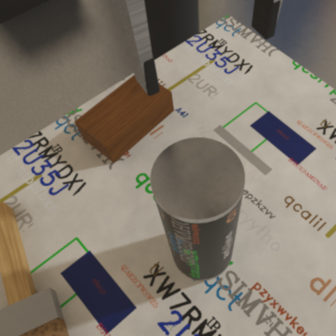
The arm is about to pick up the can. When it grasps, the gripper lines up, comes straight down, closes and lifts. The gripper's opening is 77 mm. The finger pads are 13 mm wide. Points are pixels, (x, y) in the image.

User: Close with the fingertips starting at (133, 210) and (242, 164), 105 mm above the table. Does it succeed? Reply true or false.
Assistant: true
